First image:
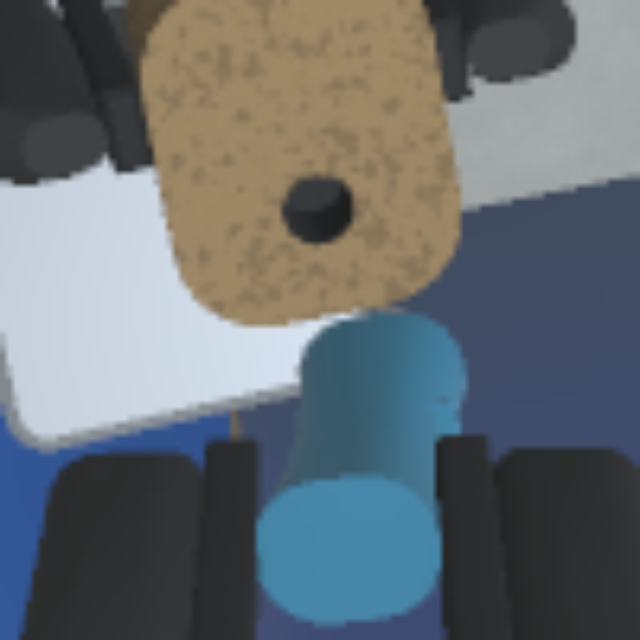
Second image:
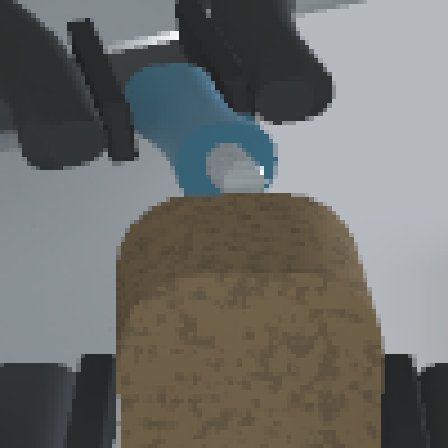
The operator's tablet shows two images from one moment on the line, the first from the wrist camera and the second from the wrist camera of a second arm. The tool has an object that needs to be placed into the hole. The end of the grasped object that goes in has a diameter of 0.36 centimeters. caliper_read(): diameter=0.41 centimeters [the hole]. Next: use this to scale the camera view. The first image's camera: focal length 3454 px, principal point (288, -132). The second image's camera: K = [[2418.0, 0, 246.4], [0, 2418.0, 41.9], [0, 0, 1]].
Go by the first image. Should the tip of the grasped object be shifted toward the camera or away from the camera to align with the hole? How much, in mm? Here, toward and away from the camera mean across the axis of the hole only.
0 mm
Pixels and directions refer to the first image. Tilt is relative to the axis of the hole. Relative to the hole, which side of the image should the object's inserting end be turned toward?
Left
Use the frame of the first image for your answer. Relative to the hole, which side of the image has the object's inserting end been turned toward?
Right
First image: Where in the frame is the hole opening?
(318, 209)
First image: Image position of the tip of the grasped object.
(390, 338)
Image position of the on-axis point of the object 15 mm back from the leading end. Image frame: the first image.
(367, 450)
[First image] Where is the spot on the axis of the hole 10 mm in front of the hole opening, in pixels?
(338, 267)
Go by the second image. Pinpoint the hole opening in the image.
(241, 282)
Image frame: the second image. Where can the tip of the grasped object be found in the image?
(244, 183)
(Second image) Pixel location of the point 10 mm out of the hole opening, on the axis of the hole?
(233, 234)
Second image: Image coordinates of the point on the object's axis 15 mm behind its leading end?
(199, 134)
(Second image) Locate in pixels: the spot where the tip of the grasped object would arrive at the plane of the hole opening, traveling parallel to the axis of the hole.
(261, 278)
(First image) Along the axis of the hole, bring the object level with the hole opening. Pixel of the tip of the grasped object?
(343, 209)
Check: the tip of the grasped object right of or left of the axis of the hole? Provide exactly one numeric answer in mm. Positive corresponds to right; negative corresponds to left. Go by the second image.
1
